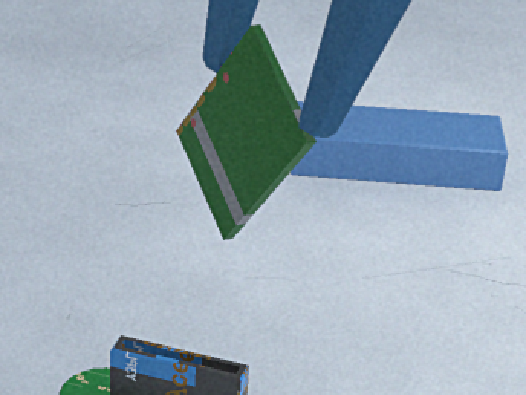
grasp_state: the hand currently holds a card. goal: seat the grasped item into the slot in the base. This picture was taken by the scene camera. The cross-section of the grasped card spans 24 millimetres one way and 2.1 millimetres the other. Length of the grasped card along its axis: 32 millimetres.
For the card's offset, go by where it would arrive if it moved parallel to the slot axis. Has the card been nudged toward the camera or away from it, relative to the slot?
Away from it
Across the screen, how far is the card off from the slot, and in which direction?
3.0 mm to the right
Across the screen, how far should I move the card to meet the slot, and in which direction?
3.0 mm to the left
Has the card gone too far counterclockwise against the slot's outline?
No
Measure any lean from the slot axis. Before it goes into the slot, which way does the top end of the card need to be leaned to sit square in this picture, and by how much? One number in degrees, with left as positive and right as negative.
22.7°
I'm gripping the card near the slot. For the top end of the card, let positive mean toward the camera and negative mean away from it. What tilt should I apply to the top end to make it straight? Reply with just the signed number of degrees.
-24.9
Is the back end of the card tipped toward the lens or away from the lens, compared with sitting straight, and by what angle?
Toward the lens, 24.9°
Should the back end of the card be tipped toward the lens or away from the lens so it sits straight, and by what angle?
Away from the lens, 24.9°
